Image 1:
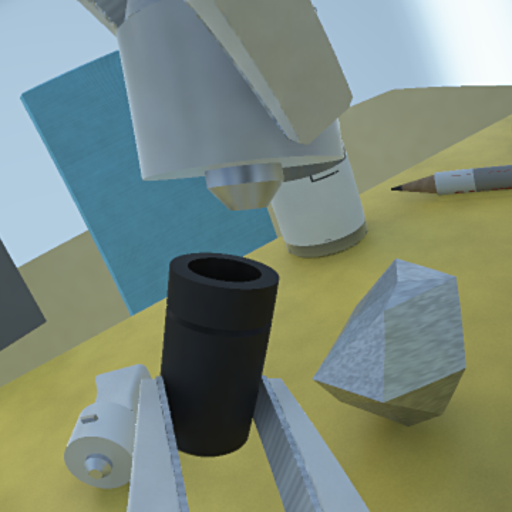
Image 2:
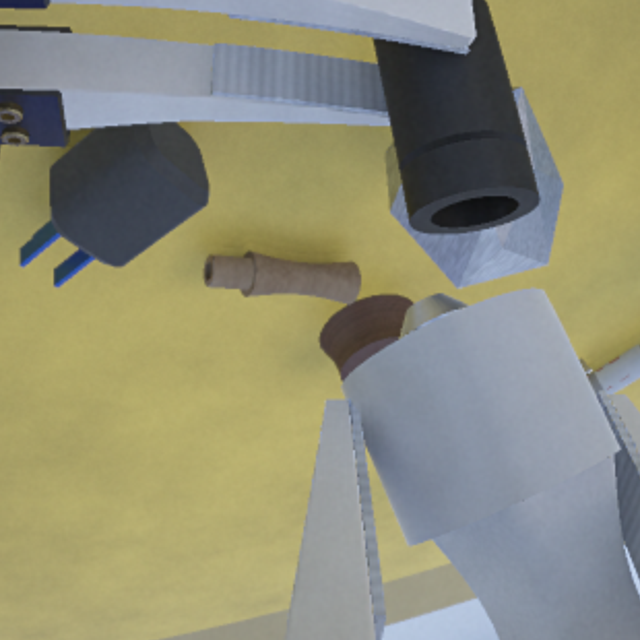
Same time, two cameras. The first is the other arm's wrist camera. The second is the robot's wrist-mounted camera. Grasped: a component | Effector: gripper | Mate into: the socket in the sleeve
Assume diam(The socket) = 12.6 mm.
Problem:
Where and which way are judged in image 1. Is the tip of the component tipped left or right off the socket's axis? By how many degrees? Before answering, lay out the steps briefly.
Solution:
Tip at (248, 208)
20 mm back along its center line: (226, 71)
If it were straight, that would be at (259, 67)
The difference has a component of 33.0 px left
At about 7.28 px/mm, that's 33.0 / 7.28 = 4.5 mm
Its tail end leans asin(4.5 / 20) = 13° that way, so its tip points right
Answer: 13 degrees right
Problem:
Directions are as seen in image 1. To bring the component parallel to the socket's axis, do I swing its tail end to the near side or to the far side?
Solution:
near side
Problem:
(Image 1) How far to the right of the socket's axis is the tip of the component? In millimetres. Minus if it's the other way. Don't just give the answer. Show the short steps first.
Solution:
Tip at (248, 208), socket at (224, 269)
Gap along the axis ≈ 12.4 mm
Pushed straight in, it lands at (239, 290)
Its miss has a component of 17.1 px right
Scale that way ≈ 6.29 px/mm
Offset = 17.1 / 6.29 = 2.7 mm
Answer: 2.7
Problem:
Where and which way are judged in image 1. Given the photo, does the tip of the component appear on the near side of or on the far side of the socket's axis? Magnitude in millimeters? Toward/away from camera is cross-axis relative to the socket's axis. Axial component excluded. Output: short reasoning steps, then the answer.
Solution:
Image 1: tip at (248, 208), socket at (224, 269)
Image 2: tip at (425, 303), socket at (474, 212)
Let g be the gap along the axis, d the offset away from image 1's camera, and s the offset to the right in image 1
s ≈ 2.7 mm
In image 1 it looks 8.9 mm out along the axis: 0.95 g + 0.3 d = 8.9
In image 2 it looks -8.5 mm across the axis (right is positive): 0.66 d - 0.75 s = -8.5
Solving: g = 12.5 mm, d = -9.8 mm
Answer: 9.8 mm to the near side
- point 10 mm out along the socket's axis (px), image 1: (230, 210)
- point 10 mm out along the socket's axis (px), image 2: (488, 281)
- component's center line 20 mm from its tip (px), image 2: (491, 445)
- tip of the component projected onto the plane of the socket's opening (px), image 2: (409, 212)
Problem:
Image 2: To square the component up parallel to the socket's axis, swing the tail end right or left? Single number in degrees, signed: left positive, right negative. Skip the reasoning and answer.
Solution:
16
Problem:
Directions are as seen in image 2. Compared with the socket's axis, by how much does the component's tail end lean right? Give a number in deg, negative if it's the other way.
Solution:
16
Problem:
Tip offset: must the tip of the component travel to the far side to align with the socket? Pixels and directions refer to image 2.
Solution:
yes
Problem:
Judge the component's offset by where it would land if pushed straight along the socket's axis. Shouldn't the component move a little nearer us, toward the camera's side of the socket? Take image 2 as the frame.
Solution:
No
